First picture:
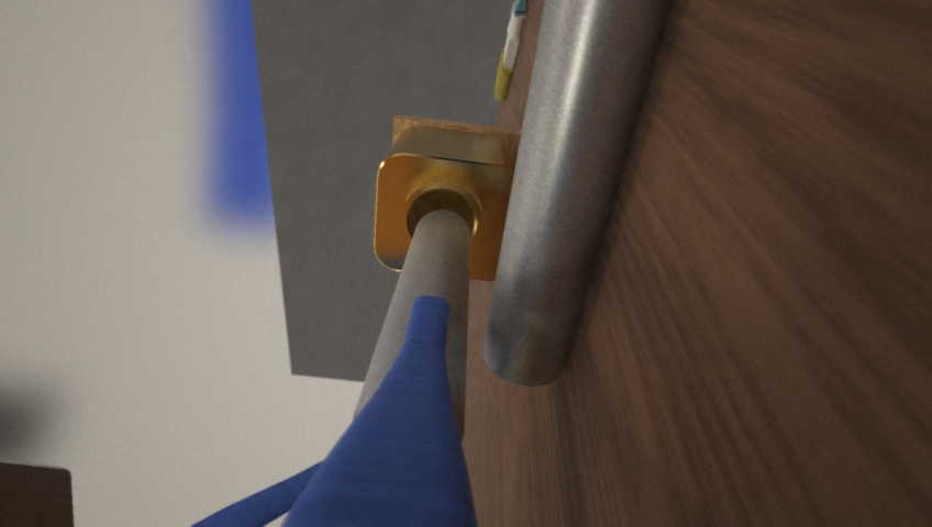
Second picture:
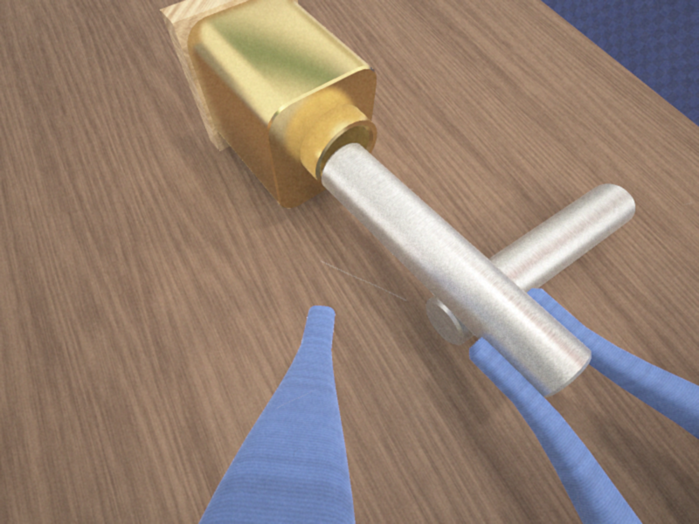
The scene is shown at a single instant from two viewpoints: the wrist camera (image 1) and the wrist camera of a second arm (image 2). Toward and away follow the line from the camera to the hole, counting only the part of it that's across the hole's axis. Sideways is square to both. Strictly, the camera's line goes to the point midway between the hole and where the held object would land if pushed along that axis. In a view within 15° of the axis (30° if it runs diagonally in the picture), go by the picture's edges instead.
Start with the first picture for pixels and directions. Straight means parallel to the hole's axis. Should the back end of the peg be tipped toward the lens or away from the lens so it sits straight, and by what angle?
Away from the lens, 2.3°
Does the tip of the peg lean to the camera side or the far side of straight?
It leans to the far side, by 2.3°.
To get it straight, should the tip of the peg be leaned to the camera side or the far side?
Lean it 2.3° to the camera side.
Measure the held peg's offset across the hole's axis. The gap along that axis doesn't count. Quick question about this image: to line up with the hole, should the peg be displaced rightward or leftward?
It should be displaced leftward.
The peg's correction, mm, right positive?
-1.1 mm
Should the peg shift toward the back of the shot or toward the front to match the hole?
Toward the front
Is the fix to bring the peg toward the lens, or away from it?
Toward the lens, 4.2 mm.
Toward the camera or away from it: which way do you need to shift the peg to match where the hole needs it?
Toward
